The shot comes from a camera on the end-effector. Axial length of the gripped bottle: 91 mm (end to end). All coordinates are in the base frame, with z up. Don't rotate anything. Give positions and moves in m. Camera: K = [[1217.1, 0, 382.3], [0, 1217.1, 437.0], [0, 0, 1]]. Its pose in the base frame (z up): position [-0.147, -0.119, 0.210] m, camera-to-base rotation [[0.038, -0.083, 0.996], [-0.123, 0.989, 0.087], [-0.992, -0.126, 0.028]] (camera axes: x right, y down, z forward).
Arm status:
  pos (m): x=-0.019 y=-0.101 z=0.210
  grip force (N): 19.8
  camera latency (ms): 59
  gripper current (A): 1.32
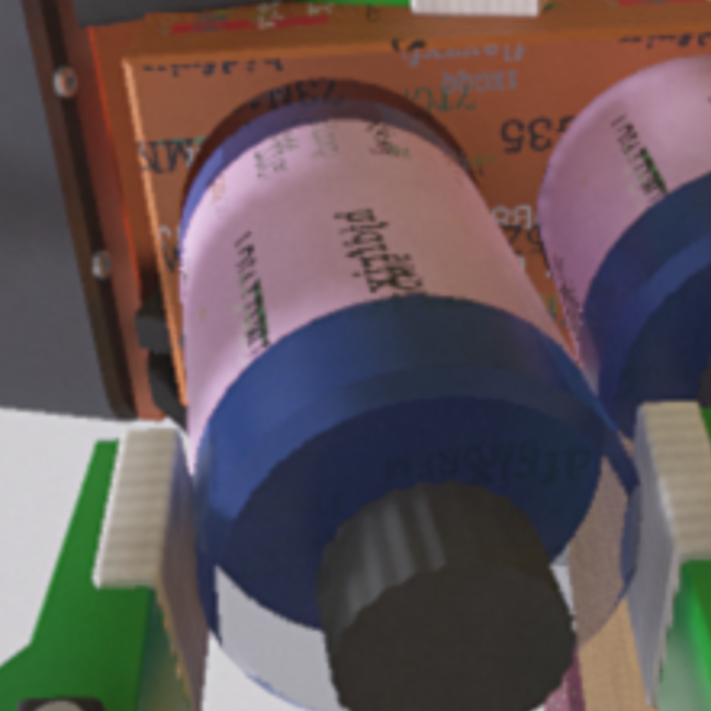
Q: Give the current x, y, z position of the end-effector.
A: x=-0.019 y=-0.101 z=0.210

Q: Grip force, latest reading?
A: 19.8 N
